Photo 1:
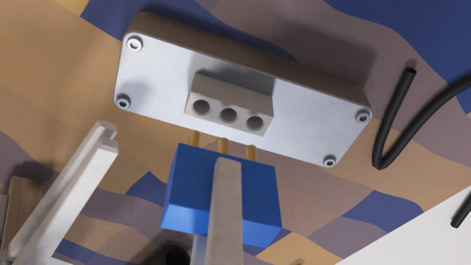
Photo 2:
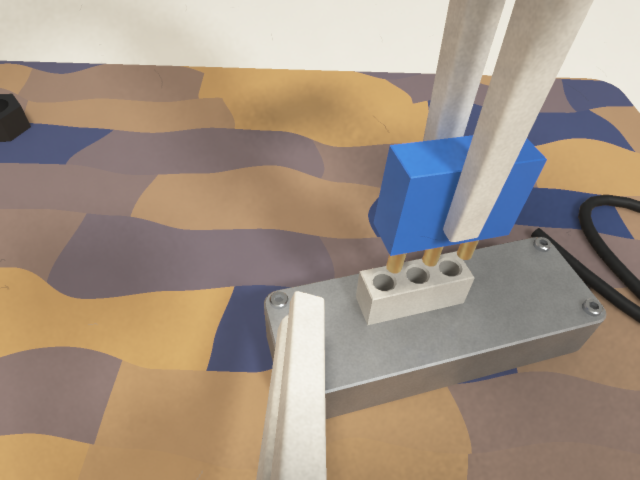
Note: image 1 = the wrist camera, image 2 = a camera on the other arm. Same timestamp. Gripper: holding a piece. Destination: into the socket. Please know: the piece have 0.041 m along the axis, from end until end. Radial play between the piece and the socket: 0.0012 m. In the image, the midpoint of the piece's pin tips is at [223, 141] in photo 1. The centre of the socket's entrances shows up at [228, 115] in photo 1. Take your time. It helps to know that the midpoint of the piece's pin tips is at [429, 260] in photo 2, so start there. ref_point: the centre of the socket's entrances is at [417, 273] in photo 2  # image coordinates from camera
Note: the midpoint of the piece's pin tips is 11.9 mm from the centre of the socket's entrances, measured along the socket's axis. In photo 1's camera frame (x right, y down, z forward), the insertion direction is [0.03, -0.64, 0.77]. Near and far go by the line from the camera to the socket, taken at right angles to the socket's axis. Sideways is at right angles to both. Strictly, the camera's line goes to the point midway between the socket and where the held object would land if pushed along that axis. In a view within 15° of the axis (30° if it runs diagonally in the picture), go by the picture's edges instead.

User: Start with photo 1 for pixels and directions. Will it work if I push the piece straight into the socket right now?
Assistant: No. Move the piece 1.4 mm to the right and 4.4 mm toward the viewer. Then guide it straight in.
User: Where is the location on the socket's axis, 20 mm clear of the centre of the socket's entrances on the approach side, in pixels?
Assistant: [226, 147]
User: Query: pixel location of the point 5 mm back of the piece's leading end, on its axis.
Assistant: [223, 150]
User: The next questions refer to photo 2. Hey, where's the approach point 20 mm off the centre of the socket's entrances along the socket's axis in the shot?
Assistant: [429, 232]
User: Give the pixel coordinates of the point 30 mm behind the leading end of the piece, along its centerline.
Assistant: [456, 186]
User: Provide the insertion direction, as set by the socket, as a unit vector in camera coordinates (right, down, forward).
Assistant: [-0.03, 0.67, 0.74]
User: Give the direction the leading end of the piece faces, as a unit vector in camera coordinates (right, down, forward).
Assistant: [-0.07, 0.67, 0.74]
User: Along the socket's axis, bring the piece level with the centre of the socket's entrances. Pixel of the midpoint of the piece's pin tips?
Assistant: [422, 284]
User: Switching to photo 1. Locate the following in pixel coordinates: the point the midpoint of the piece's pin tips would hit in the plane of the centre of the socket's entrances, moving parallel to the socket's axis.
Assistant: [224, 123]
